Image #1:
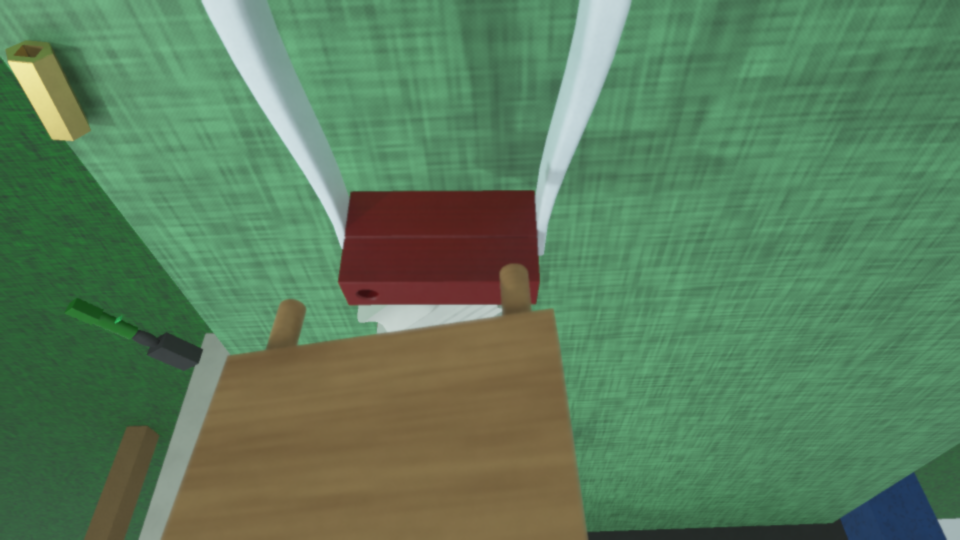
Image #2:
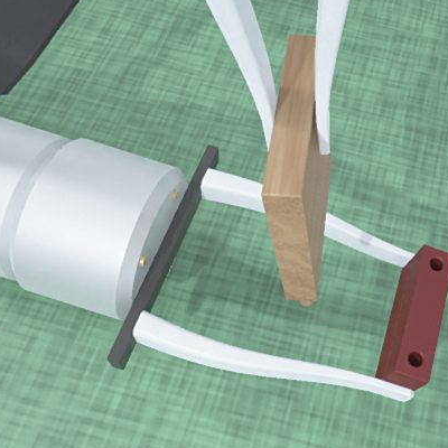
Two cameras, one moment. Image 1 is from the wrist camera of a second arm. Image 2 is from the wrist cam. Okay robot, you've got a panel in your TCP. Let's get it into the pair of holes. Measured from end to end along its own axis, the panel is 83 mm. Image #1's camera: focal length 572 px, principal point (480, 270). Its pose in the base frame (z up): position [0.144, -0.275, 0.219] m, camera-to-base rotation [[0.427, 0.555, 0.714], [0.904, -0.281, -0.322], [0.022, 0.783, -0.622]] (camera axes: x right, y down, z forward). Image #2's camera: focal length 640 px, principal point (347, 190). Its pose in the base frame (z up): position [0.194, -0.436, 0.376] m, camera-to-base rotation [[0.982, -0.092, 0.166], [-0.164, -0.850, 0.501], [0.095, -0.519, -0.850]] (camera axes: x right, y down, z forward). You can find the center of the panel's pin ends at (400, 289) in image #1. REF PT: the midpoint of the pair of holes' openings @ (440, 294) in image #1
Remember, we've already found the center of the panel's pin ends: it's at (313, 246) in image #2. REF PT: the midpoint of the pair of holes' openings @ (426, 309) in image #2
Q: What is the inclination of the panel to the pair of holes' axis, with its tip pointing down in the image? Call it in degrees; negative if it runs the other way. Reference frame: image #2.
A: 5
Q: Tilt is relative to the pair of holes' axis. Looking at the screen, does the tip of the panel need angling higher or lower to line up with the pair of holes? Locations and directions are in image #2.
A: Higher
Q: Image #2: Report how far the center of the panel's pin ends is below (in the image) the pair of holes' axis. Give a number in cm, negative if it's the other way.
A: -1.3
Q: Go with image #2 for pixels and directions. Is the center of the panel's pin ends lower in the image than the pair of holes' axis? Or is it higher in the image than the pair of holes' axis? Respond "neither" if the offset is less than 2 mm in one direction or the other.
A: higher
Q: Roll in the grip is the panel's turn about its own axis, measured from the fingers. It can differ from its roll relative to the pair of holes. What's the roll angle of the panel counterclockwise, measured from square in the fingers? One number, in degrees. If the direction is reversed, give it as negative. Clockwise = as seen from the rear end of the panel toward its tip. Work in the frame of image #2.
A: -6
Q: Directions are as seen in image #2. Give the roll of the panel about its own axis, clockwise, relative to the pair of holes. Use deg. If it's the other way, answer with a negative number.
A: -11
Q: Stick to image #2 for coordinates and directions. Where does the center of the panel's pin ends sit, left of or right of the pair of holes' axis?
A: left
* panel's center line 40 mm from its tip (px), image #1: (378, 485)
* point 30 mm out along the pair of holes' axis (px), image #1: (436, 388)
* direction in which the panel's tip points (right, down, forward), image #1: [-0.02, -0.71, 0.71]
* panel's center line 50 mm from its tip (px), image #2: (303, 173)
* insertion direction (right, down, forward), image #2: [-0.24, 0.45, 0.86]
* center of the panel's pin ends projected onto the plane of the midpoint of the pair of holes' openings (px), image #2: (300, 270)
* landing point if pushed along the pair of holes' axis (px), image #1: (409, 176)
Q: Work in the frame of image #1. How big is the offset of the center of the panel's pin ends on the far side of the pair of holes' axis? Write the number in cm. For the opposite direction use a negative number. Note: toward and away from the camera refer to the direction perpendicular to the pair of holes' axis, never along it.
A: -5.7
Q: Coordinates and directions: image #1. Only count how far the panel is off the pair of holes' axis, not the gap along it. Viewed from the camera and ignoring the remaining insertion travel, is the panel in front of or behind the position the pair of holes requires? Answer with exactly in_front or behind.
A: in_front
